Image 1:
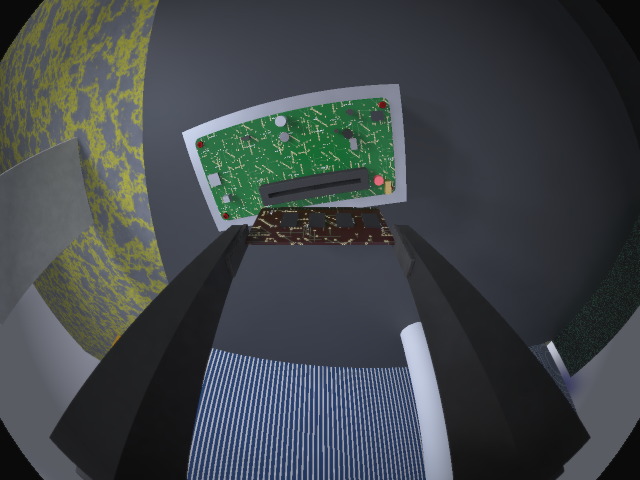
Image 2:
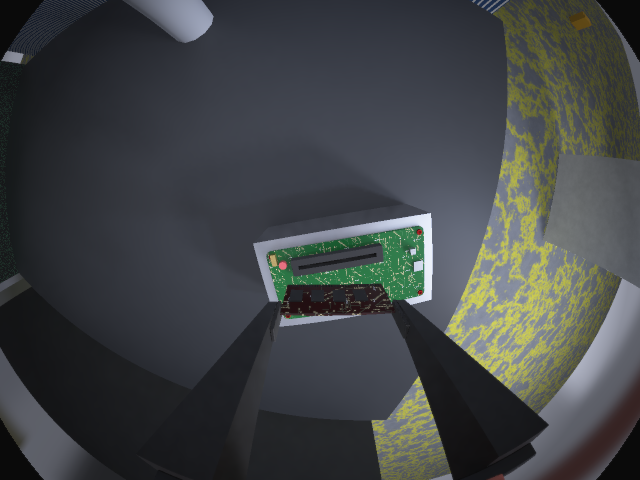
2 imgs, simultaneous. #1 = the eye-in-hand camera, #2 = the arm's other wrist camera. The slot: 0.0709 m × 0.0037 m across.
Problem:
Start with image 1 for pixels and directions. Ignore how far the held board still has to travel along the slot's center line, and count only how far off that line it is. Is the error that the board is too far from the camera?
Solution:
No
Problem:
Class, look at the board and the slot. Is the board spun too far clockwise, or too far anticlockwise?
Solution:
clockwise
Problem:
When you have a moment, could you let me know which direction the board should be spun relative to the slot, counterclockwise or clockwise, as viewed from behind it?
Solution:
Counterclockwise
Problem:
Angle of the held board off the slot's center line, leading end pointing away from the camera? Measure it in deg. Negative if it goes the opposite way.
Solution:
1
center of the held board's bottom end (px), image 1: (320, 208)
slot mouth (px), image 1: (313, 187)
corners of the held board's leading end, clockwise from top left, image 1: (264, 207), (376, 207), (375, 209), (264, 209)
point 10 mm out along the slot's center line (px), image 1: (313, 192)
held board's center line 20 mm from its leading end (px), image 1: (320, 224)
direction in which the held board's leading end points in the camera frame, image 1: [0.00, -0.55, 0.84]
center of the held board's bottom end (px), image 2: (335, 285)
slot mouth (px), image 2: (337, 261)
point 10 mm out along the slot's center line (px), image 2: (338, 265)
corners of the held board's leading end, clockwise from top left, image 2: (289, 284), (379, 283), (379, 285), (289, 286)
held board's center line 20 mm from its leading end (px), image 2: (336, 299)
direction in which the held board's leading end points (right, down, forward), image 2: [0.00, -0.29, 0.96]
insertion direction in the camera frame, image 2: [0.00, -0.28, 0.96]
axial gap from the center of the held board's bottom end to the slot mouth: 40 mm
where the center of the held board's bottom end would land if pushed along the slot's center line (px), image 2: (332, 264)
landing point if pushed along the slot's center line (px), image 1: (320, 184)
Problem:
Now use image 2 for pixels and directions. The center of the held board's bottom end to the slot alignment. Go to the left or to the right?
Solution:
right
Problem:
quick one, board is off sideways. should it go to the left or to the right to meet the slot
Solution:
to the right
